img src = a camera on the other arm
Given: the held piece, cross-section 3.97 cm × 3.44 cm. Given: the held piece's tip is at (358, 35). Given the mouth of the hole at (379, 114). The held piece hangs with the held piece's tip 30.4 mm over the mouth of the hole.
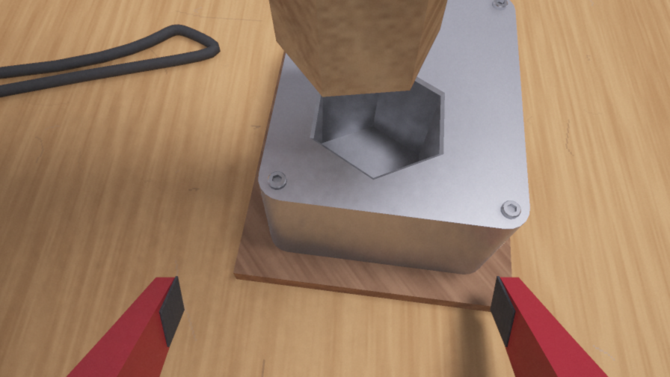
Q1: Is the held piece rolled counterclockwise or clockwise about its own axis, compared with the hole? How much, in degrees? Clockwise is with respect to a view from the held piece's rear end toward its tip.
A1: Clockwise, 18°

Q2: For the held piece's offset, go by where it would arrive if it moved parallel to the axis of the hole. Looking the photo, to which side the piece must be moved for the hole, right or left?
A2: Right

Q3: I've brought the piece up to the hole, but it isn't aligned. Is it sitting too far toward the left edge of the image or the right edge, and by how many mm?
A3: The left edge, 9 mm

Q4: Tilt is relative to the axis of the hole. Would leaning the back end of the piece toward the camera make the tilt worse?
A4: Yes

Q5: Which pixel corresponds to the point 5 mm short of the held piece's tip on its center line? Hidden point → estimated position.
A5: (359, 19)

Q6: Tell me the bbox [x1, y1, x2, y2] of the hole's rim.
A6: [314, 63, 441, 173]

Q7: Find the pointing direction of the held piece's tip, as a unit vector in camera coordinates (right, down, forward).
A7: [0.01, 0.42, 0.91]

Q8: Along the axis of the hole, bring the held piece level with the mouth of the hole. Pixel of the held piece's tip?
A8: (350, 111)

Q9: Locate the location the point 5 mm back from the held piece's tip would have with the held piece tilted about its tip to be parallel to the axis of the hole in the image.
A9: (360, 19)

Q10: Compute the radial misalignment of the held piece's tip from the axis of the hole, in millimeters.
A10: 9 mm

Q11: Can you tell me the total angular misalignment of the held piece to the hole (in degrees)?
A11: 4°
